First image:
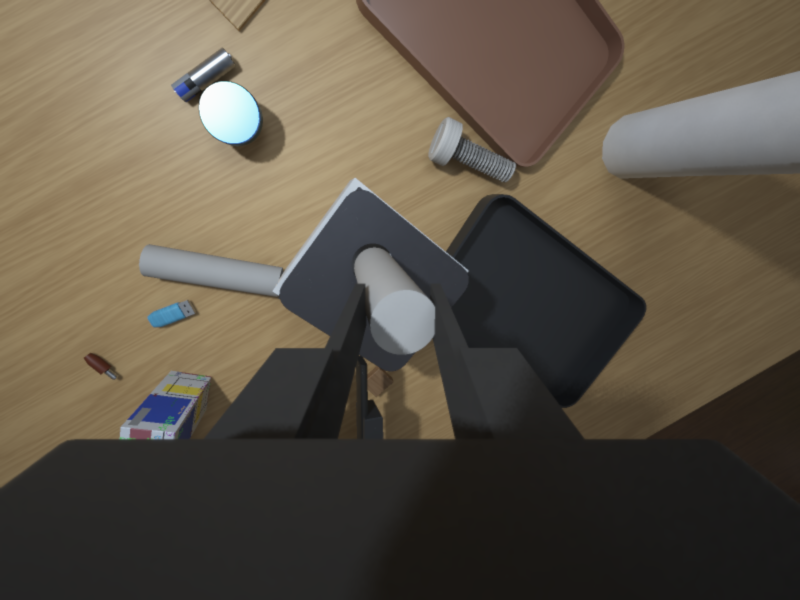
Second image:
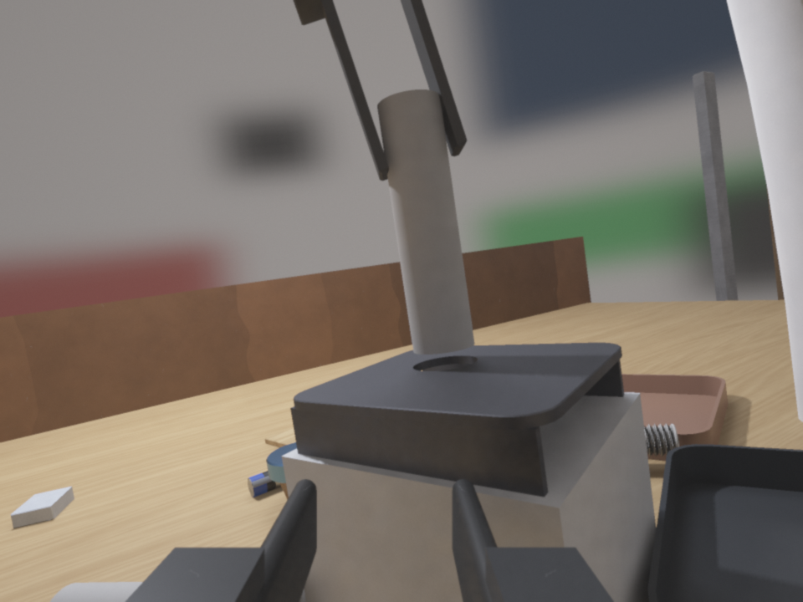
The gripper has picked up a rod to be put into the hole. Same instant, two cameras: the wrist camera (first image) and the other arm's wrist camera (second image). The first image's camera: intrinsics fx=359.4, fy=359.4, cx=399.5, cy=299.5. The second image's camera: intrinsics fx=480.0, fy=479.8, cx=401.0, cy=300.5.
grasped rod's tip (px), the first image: x=374, y=267
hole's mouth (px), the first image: x=372, y=264
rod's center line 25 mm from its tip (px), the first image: x=378, y=275
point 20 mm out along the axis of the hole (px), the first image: x=375, y=270
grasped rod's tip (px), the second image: x=443, y=347
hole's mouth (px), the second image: x=445, y=363
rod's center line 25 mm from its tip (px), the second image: x=436, y=293
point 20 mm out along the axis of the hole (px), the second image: x=438, y=319
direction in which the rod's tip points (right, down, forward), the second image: [0.15, 0.99, 0.07]
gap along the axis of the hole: 7.3 mm
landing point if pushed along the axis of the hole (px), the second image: x=446, y=363
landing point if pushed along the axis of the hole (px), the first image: x=373, y=265
